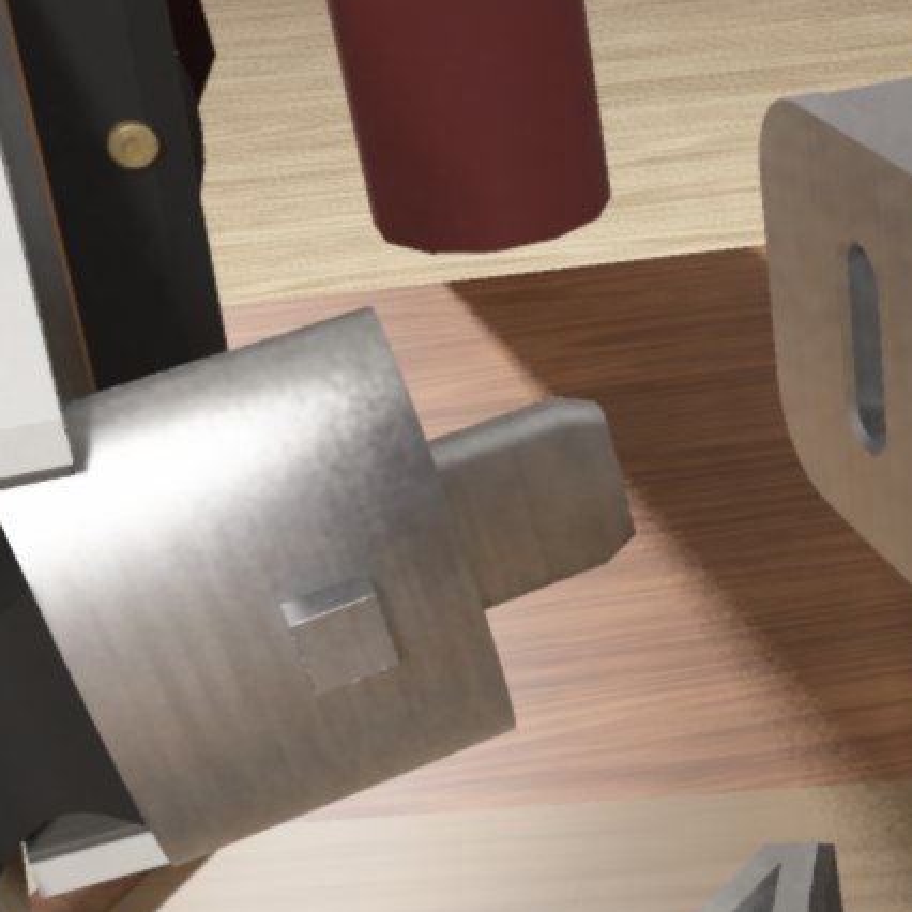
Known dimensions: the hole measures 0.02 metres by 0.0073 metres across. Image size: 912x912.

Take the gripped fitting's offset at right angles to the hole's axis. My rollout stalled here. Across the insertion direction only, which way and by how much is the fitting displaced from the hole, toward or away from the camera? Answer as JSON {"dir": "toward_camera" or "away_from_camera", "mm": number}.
{"dir": "away_from_camera", "mm": 13}
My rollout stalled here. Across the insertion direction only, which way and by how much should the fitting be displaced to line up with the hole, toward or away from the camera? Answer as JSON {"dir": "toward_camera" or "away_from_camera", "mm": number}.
{"dir": "toward_camera", "mm": 13}
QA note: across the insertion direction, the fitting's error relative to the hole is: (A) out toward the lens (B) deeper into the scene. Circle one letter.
B
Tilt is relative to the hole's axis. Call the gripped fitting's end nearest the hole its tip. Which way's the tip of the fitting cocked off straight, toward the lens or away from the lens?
Toward
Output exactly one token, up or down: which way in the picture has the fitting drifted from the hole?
down
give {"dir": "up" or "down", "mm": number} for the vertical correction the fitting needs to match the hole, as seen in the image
{"dir": "up", "mm": 5}
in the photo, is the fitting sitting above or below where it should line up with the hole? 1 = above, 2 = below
2
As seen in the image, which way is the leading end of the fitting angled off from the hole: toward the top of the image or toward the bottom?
top
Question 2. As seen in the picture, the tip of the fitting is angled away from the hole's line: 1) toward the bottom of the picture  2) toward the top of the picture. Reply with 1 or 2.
2
